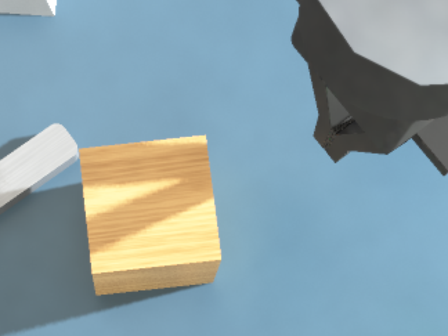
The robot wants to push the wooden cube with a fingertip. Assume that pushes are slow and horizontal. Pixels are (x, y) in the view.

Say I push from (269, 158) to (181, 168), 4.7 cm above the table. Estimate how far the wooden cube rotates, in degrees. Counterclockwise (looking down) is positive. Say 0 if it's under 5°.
21
